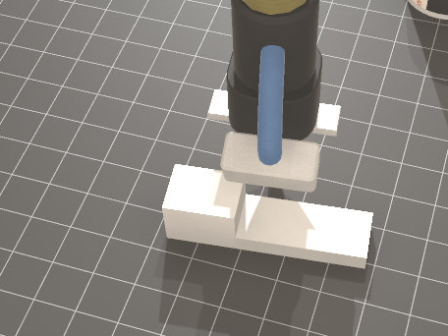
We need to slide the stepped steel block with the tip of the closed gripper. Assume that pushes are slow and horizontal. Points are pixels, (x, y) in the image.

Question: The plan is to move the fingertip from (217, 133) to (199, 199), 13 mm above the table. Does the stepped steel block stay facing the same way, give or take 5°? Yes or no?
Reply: No
